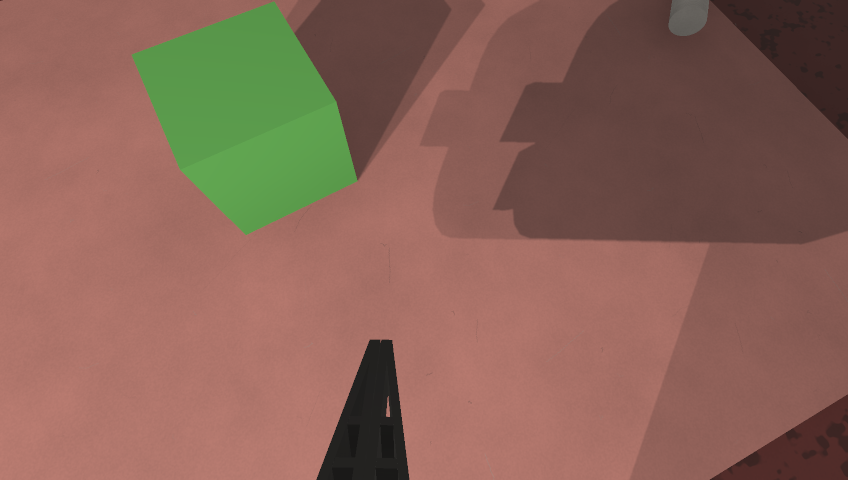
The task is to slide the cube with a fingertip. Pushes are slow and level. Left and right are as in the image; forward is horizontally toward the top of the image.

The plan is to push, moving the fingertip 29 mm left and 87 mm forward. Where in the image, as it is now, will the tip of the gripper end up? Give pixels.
(308, 97)

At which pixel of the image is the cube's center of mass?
(259, 126)

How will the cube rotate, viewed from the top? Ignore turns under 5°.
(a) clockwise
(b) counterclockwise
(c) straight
b

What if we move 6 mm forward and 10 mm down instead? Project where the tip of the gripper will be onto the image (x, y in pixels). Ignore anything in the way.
(385, 339)

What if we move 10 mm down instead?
(384, 359)
